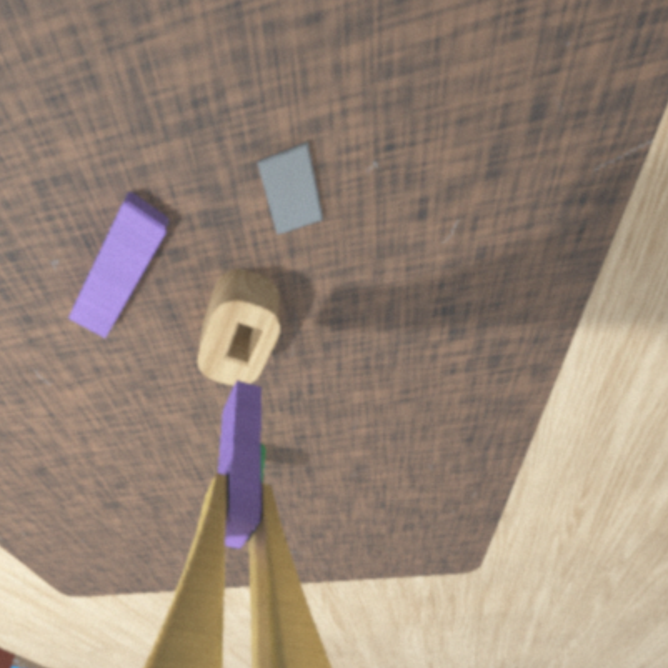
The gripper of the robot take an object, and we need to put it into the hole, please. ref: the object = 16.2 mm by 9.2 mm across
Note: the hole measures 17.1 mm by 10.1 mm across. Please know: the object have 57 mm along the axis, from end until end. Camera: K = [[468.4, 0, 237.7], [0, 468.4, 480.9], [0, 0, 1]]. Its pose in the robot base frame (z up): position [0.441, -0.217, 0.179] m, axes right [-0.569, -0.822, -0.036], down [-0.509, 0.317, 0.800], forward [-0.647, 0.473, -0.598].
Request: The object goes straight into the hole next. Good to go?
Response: Yes. It's lined up and straight, so guide it straight in.
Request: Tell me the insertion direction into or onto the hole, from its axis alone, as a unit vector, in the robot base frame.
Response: [0.00, 0.00, -1.00]
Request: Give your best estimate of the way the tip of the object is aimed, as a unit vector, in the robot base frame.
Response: [0.00, 0.00, -1.00]
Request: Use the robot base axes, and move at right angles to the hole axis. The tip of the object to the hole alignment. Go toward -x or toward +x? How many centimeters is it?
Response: 0.0 cm
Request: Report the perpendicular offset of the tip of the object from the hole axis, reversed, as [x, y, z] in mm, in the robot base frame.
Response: [-0.2, 0.1, 0.0]
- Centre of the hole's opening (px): (244, 345)
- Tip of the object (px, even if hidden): (241, 397)
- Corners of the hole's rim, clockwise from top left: (239, 324), (263, 332), (248, 364), (225, 358)
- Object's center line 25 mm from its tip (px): (239, 449)
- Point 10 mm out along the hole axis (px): (243, 361)
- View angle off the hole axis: 37 degrees
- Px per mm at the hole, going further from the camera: 2.1
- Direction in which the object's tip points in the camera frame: [0.04, -0.80, 0.60]
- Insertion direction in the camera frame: [0.04, -0.80, 0.60]
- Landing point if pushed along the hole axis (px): (244, 344)
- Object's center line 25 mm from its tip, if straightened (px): (239, 449)
